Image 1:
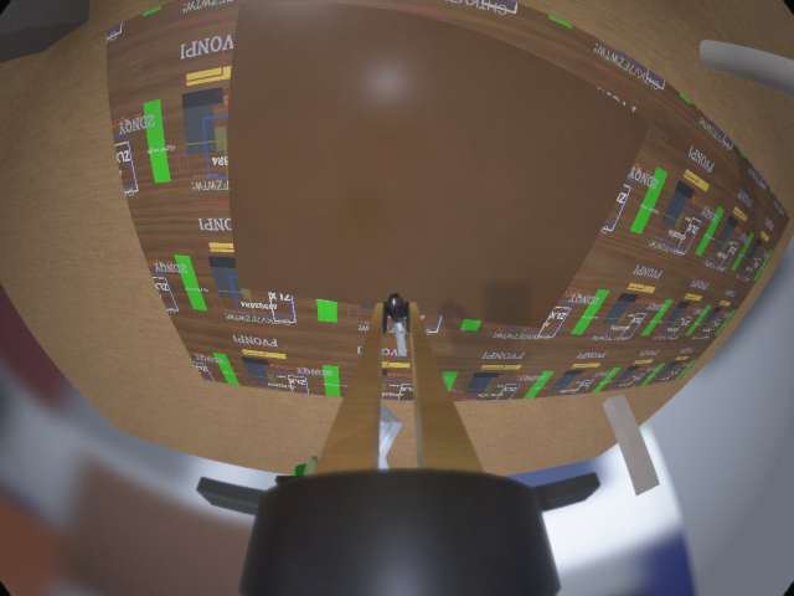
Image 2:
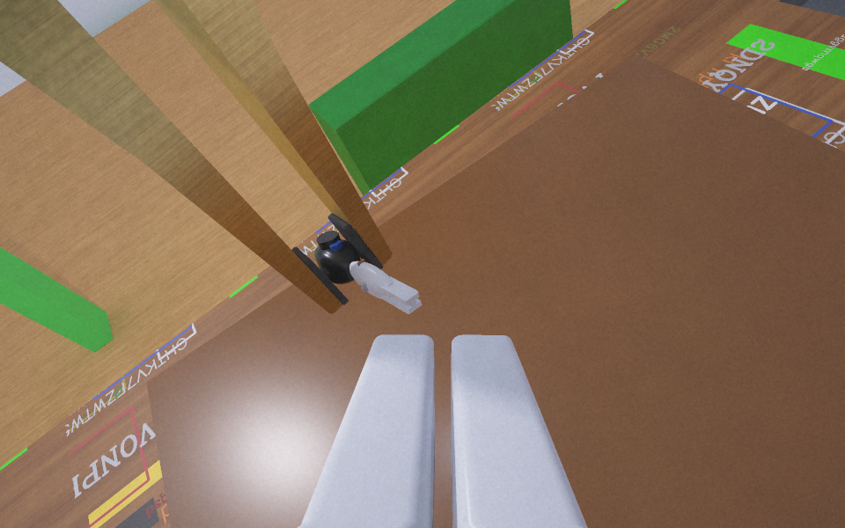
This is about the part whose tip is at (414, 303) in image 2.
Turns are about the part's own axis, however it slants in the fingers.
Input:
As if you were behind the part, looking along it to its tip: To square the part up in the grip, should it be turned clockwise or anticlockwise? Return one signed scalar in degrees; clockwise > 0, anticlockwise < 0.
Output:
18
